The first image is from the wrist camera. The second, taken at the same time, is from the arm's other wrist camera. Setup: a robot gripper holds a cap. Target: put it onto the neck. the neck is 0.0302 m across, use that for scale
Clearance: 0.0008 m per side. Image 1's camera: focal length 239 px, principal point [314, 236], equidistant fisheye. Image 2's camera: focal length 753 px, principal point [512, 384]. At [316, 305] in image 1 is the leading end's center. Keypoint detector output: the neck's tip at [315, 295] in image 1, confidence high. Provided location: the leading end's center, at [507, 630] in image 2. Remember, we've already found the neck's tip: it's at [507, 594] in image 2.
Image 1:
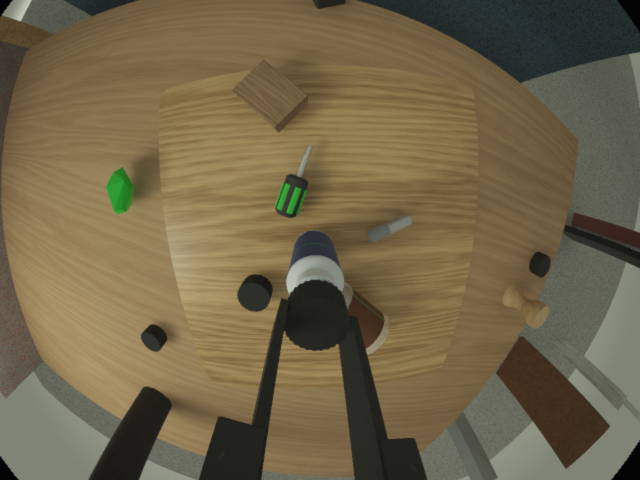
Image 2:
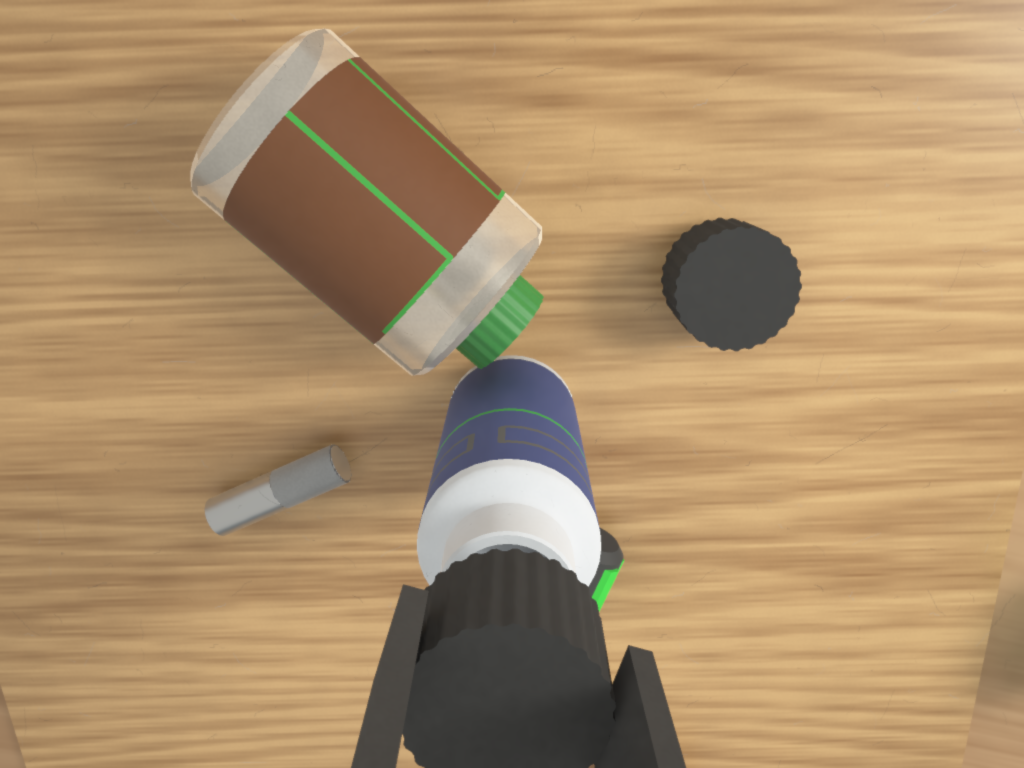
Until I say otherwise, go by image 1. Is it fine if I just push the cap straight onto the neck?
Yes. It's lined up and straight, so slide it straight on.
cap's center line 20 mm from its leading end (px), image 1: [316, 323]
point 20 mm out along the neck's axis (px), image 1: [316, 311]
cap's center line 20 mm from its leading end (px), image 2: [505, 704]
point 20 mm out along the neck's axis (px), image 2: [506, 657]
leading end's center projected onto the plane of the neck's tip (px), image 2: [508, 593]
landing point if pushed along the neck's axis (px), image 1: [315, 296]
